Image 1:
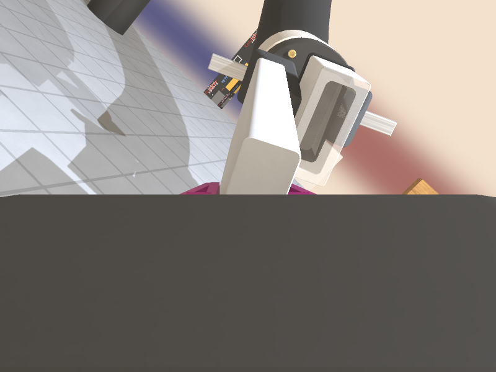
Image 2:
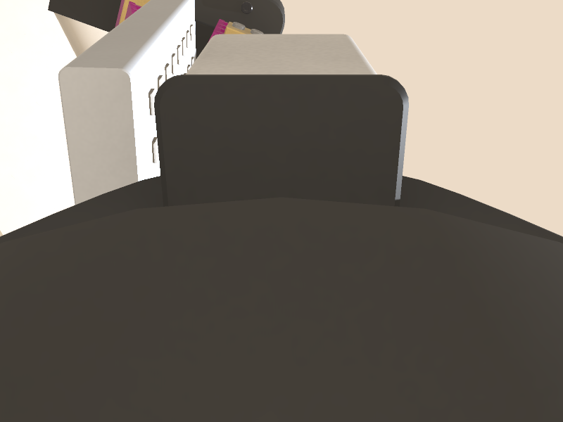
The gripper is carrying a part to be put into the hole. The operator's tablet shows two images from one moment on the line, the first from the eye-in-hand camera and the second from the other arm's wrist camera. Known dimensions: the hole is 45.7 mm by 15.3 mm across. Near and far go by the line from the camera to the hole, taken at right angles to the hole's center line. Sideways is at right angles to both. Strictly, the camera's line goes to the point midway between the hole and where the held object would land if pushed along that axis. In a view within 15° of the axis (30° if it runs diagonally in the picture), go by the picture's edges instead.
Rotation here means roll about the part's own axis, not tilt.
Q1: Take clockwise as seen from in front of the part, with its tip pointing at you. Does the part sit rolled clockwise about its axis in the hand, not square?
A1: No
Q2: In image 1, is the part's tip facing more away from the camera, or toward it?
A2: Away
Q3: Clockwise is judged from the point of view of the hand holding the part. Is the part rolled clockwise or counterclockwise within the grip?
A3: Clockwise
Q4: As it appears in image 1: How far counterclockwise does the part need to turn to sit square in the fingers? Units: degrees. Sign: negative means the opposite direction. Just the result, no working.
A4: +18
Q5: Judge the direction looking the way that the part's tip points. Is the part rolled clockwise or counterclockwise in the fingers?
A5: Clockwise
